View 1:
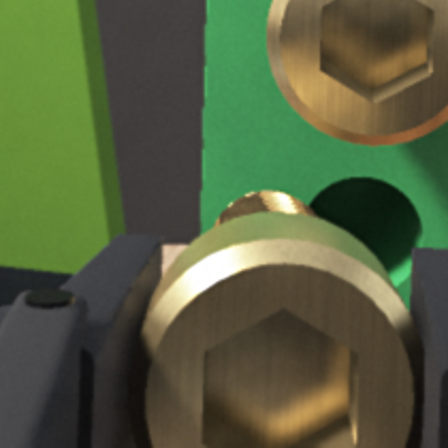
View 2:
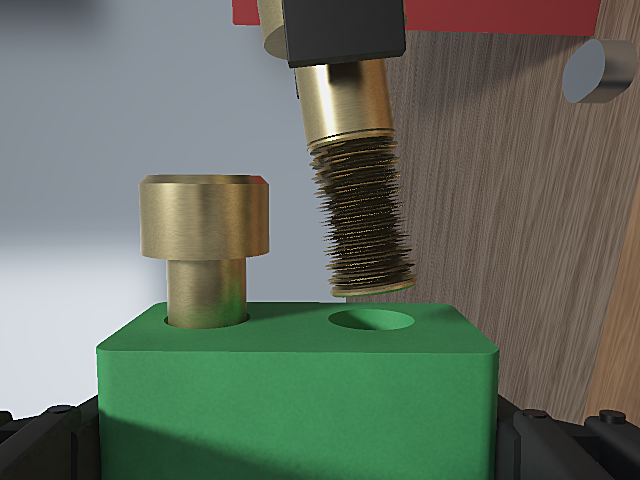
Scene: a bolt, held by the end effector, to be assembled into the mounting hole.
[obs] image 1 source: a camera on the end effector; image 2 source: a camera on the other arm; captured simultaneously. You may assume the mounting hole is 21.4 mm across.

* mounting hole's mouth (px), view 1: [361, 236]
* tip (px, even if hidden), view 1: [267, 249]
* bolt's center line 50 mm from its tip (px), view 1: [274, 333]
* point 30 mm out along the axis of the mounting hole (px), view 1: [364, 307]
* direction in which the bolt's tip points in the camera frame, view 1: [-0.05, 0.06, 1.00]
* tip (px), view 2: [373, 289]
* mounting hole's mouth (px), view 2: [370, 318]
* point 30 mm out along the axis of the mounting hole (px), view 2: [372, 197]
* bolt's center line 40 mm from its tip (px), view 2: [346, 107]
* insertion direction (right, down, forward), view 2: [0.00, 0.99, 0.11]
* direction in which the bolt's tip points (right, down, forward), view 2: [0.15, 0.99, 0.03]
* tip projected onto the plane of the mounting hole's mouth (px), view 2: [373, 336]
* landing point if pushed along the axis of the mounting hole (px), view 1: [271, 227]

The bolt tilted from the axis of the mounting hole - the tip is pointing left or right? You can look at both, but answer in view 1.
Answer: left

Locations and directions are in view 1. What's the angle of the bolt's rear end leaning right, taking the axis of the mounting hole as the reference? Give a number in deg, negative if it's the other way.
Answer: 4.1

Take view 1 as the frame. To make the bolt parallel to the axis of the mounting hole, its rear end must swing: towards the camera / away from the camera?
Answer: away

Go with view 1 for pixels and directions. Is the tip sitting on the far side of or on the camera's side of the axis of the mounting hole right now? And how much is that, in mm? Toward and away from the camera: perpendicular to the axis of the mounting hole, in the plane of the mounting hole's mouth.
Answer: camera's side, 0.5 mm

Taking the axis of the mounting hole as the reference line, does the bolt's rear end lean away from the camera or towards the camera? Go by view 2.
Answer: away

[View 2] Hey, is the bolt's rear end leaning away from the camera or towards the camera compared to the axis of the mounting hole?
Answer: away
